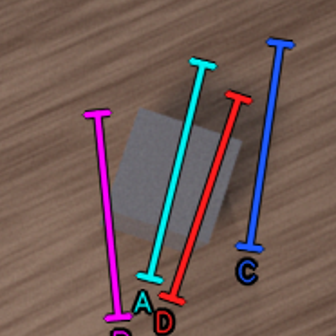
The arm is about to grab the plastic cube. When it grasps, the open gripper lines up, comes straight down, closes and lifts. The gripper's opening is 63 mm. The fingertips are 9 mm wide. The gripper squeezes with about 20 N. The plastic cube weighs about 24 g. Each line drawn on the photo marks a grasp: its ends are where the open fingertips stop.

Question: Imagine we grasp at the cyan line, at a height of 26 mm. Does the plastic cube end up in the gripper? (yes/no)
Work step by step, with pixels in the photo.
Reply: Open fingertips: [149, 277] and [202, 63]
Way in: clear.
The fingers overlap it by 4 mm from their tips.
Width at the pads: 30 mm
Once gripped, the pads press on it head-on.
Weight: about 24 g
Center of mass: [165, 185], 1 mm horizontally from the middle of where it's gripped
The pads can hold that.
Answer: yes
